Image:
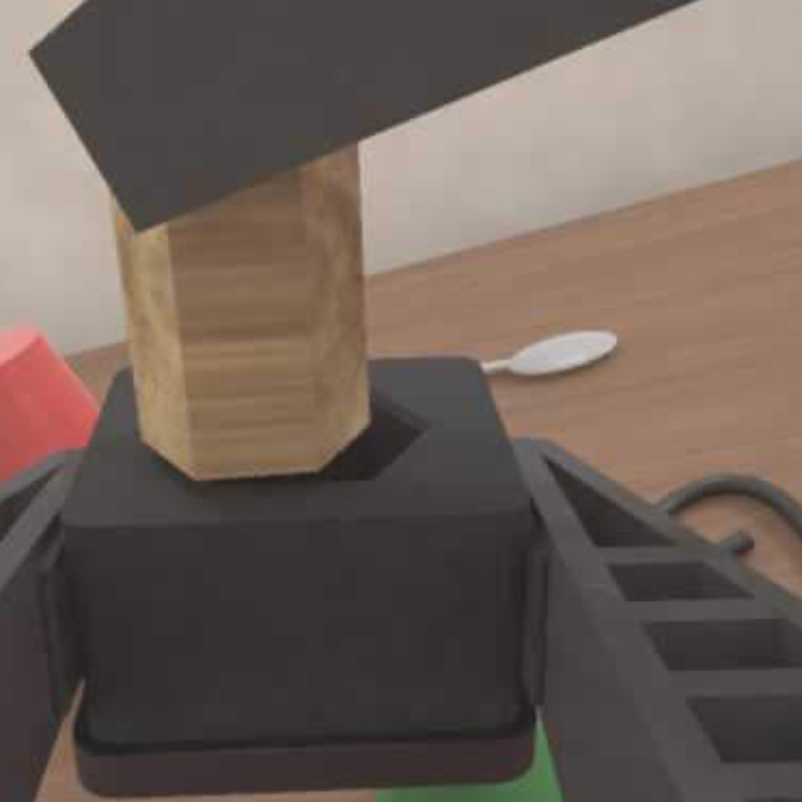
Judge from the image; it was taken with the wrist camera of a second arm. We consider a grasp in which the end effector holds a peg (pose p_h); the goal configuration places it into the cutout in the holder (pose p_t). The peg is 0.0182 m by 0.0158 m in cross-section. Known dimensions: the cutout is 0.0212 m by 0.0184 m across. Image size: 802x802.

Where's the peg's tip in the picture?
(256, 431)

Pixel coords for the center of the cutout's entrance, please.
(297, 428)

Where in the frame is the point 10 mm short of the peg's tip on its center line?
(246, 312)

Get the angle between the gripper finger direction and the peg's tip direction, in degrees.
63.0°

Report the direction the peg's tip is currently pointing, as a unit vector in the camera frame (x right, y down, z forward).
[0.04, 0.90, 0.43]

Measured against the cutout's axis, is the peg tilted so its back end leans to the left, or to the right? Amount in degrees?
left, 1.5°

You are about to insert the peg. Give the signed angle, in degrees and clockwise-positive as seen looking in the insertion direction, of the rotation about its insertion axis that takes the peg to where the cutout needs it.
+2.5°

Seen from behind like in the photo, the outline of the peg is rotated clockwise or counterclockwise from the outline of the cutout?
counterclockwise

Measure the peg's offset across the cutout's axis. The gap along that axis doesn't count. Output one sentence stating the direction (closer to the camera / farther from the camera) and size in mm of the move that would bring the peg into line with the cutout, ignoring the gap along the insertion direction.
Move it 4 mm farther from the camera.

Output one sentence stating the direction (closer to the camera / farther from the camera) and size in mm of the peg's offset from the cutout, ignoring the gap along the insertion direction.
The peg is 4 mm closer to the camera.

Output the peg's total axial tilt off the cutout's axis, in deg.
1.5°
